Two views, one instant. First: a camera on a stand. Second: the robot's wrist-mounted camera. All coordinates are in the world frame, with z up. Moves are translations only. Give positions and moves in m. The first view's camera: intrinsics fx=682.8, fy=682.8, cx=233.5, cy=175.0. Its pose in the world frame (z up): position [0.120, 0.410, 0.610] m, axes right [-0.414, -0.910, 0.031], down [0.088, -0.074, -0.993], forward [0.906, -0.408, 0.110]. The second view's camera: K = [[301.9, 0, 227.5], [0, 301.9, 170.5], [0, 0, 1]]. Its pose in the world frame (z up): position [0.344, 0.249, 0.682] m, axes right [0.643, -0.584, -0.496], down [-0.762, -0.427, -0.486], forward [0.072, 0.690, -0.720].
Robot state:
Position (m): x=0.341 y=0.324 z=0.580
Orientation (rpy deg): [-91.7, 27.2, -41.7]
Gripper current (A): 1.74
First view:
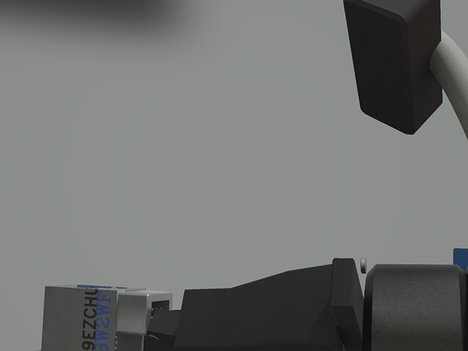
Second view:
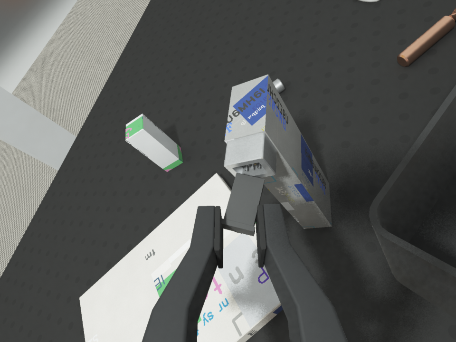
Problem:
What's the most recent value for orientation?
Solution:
[-91.7, 27.2, -41.7]
